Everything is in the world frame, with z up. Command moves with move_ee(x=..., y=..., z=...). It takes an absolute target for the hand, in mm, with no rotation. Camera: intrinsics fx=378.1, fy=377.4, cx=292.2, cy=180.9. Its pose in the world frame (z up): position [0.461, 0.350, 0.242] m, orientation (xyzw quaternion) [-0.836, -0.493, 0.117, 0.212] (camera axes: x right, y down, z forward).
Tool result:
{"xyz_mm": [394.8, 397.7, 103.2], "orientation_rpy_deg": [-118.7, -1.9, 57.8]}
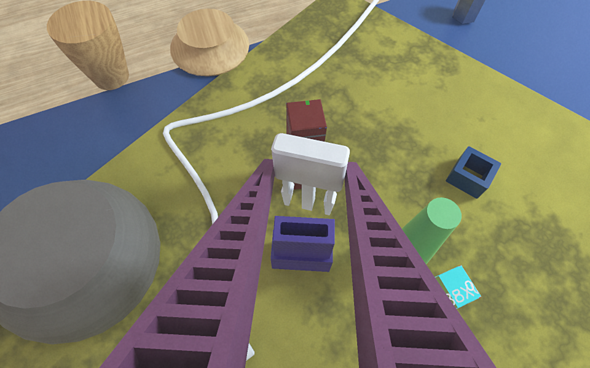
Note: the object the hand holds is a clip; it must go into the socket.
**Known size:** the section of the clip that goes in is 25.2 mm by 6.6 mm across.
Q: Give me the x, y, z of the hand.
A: [394.8, 397.7, 103.2]
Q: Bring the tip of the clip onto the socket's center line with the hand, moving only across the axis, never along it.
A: move_ee(x=397.8, y=394.7, z=103.2)
